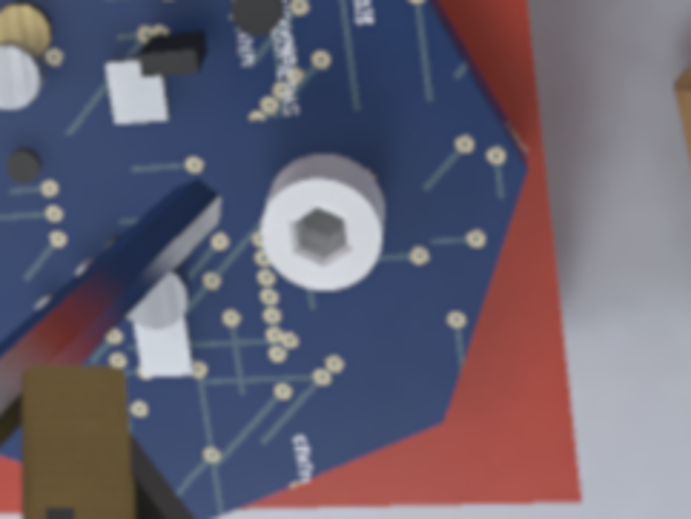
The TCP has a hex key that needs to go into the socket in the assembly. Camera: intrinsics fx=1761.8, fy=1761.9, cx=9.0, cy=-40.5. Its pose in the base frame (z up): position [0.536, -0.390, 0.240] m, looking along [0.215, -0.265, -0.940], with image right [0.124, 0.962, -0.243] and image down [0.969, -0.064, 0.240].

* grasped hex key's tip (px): (197, 204)
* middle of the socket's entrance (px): (320, 234)
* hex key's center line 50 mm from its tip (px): (17, 376)
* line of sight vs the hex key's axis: 22.2°
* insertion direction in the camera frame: [0.24, -0.24, 0.94]
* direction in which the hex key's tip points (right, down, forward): [0.37, -0.13, 0.92]
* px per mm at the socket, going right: 9.5
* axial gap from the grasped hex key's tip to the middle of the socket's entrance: 11.5 mm
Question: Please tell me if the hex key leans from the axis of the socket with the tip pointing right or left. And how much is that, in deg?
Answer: right, 8.8°
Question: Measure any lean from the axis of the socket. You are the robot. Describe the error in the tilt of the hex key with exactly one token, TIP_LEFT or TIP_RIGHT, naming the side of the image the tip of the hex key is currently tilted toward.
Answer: TIP_RIGHT
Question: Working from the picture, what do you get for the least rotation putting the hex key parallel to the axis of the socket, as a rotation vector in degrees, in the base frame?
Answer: [-7, 7, 0]
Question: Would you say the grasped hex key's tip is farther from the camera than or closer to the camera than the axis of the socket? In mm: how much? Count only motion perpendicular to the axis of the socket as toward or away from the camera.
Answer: closer, 4.2 mm
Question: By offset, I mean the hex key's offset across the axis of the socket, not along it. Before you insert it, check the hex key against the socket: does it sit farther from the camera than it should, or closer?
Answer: Closer
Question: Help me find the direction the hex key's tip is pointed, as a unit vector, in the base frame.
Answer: [0.12, 0.12, -0.99]
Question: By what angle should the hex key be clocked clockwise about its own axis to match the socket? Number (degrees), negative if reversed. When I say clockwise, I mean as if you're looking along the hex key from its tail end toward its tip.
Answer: -11.9
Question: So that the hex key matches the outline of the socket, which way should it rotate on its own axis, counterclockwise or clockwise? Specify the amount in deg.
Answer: counterclockwise, 11.9°
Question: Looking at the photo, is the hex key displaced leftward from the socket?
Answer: Yes
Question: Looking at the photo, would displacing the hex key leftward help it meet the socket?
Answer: No
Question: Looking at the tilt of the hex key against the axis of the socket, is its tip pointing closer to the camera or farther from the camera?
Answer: farther
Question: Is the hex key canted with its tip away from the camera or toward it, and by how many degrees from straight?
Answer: Tip away from the camera, 3.9°
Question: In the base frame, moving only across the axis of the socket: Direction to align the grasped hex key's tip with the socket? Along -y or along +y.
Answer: +y
